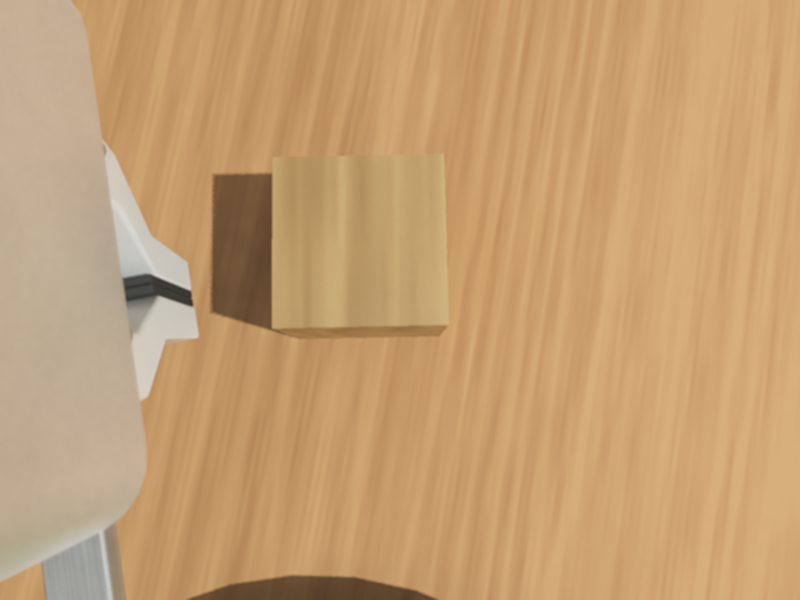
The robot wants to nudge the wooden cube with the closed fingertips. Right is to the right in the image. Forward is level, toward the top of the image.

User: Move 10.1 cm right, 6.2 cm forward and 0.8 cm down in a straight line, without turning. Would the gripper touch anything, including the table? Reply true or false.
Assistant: true
